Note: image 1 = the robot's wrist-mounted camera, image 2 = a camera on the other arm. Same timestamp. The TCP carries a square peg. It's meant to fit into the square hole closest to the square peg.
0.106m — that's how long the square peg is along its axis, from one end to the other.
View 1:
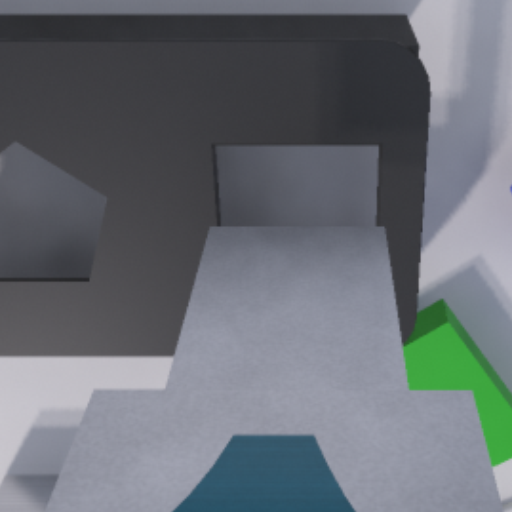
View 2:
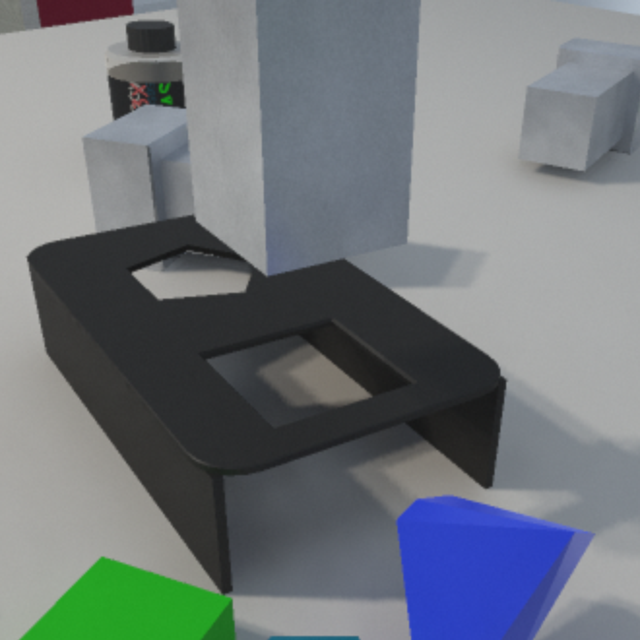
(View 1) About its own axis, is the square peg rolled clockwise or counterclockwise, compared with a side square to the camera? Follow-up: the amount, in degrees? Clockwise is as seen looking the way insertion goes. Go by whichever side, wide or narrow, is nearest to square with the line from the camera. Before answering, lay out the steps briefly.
Across its tip, its midline runs from (215,301) to (381,301)
Square to the camera, that would run from (215,297) to (381,305)
So it's rolled about 3° counterclockwise
Final answer: counterclockwise, 3°
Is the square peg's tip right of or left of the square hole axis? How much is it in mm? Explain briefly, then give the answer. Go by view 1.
Tip at (298,301), square hole at (298,221)
Gap along the axis ≈ 41.9 mm
Pushed straight in, it lands at (302,227)
Its miss has a component of 4.4 px right
Scale that way ≈ 3.48 px/mm
Offset = 4.4 / 3.48 = 1.3 mm
Final answer: right, 1.3 mm
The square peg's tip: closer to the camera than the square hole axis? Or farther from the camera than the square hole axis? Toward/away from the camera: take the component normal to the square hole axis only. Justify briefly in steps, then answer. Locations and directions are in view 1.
View 1: tip at (298,301), square hole at (298,221)
View 2: tip at (299,231), square hole at (305,367)
Let g be the gap along the axis, d the offset away from view 1's camera, and s the offset to the right in view 1
s ≈ 1.3 mm
In view 1 it looks 19.4 mm out along the axis: 0.42 g + 0.91 d - 0.01 s = 19.4
In view 2 it looks 35.4 mm out along the axis: 0.87 g - 0.22 d - 0.45 s = 35.4
Solving: g = 41.9 mm, d = 2.0 mm
Final answer: farther
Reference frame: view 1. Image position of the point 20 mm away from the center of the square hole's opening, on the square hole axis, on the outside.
(296,253)
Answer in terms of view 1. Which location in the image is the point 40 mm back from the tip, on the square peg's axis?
(293,401)
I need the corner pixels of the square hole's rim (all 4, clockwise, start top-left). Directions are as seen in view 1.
(214,147), (379,147), (374,289), (224,289)
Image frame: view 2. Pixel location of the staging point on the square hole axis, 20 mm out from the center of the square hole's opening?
(304,304)
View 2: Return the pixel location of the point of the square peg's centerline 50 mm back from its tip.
(295,23)
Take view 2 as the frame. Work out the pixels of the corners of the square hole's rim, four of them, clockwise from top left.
(201,353), (331,318), (413,381), (273,426)
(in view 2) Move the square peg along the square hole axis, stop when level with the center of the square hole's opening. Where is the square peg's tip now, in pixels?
(301,370)
